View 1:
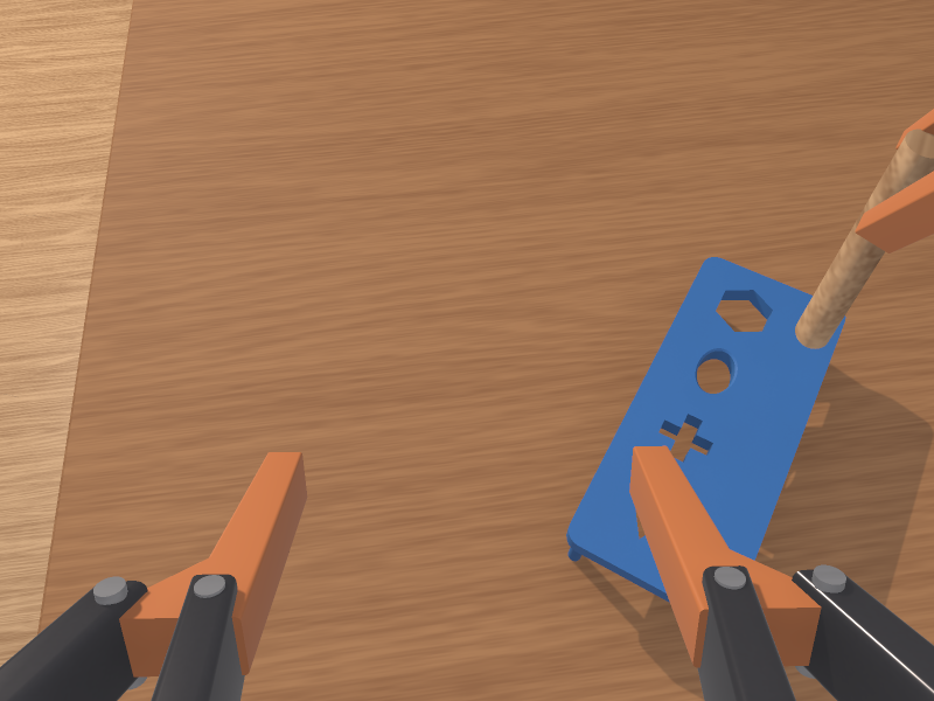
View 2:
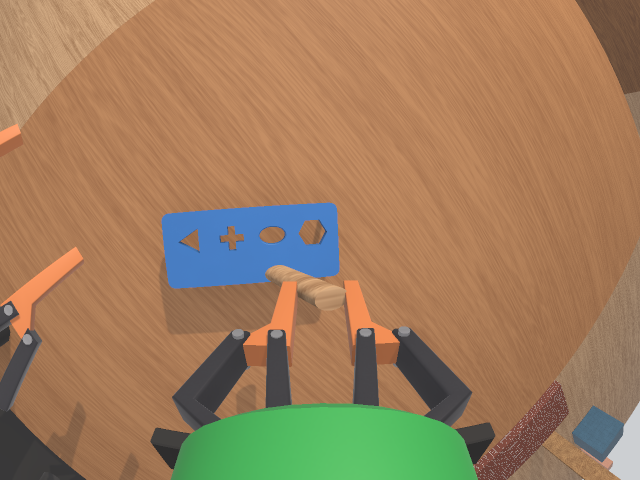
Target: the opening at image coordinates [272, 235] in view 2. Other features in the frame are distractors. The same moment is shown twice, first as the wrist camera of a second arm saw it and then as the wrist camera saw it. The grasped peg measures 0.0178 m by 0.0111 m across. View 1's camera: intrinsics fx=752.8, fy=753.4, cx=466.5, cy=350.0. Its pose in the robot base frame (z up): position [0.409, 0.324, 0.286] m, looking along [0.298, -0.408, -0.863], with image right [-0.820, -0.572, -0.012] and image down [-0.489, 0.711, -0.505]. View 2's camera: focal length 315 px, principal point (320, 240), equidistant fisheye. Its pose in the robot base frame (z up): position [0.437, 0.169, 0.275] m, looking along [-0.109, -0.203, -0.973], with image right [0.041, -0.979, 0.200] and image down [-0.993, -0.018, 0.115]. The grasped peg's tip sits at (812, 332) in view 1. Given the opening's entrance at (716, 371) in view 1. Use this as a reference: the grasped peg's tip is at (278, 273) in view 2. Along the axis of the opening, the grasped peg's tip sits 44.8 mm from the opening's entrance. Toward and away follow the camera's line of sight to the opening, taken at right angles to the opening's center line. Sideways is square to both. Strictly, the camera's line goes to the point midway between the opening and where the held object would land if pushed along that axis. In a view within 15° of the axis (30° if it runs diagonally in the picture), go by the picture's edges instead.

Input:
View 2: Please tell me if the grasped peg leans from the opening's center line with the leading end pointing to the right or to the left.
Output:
left

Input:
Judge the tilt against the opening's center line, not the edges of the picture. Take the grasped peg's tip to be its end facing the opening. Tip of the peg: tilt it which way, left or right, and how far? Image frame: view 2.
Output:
17.0° to the right

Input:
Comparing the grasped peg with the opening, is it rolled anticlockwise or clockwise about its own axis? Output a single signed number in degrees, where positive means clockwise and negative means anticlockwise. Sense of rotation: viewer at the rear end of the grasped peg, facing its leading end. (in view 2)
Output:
1.8

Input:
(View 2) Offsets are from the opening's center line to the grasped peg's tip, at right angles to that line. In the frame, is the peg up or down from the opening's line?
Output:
It's down from the line in the frame.

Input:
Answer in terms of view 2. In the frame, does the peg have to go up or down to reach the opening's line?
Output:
It has to go up in the frame.

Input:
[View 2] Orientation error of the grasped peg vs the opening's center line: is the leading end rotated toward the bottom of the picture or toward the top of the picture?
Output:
down

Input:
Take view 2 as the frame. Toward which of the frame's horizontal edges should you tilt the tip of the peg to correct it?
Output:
Toward the top edge

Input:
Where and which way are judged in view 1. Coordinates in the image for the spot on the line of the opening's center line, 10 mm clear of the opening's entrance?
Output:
(723, 358)

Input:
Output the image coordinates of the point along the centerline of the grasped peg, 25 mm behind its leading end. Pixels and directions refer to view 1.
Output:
(848, 272)

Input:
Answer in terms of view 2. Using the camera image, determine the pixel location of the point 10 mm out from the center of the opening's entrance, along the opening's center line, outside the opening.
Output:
(273, 236)

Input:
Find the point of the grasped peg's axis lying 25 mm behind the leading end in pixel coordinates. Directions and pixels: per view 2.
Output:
(293, 280)

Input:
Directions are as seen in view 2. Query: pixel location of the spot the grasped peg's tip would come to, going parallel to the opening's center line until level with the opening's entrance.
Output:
(274, 261)

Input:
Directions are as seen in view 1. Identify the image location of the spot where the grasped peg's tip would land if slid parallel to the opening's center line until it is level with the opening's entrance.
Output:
(767, 394)

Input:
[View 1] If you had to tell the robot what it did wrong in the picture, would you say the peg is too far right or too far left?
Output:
I'd say it's too far right.

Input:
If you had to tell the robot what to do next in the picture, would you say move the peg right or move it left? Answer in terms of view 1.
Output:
I'd say move it left.

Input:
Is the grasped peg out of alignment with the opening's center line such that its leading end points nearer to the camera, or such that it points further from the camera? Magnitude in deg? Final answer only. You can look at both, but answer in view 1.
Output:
16.8° nearer
